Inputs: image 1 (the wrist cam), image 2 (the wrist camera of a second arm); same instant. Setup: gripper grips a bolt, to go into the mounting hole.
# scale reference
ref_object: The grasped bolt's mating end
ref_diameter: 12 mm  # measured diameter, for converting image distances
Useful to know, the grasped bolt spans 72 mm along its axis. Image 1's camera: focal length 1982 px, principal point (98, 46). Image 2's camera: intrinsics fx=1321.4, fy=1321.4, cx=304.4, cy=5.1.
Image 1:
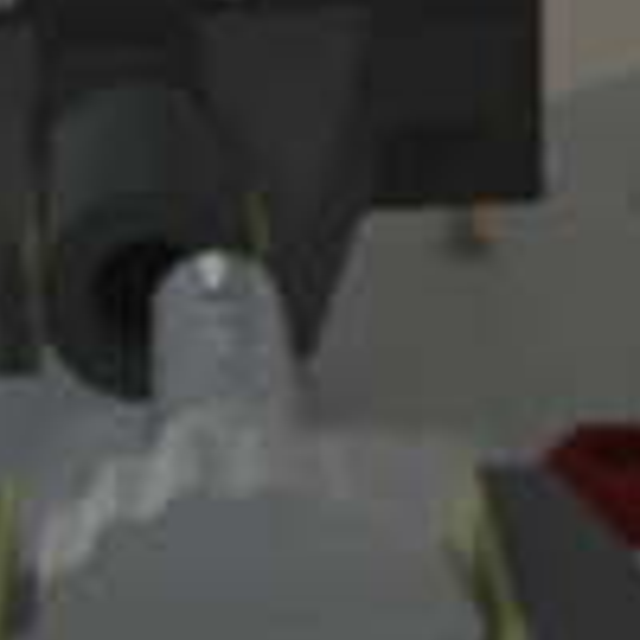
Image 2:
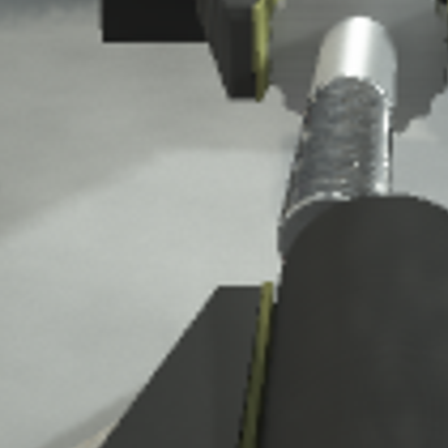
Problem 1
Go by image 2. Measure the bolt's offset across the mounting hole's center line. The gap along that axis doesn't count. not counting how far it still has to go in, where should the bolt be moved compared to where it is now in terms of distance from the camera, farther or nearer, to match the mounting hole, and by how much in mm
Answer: farther, 1 mm
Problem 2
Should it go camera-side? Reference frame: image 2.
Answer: No.
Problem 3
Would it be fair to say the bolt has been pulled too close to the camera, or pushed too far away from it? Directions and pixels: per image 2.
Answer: pulled
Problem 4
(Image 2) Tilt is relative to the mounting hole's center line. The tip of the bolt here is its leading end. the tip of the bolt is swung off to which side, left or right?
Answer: left
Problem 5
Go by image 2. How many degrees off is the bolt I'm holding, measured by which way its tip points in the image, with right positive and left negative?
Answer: -3°
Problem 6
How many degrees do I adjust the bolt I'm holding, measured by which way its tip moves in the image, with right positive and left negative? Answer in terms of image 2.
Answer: 3°
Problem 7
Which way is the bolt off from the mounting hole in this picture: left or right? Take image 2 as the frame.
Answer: left
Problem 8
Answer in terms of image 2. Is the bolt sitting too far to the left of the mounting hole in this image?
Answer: Yes
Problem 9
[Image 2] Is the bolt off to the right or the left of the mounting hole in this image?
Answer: The left
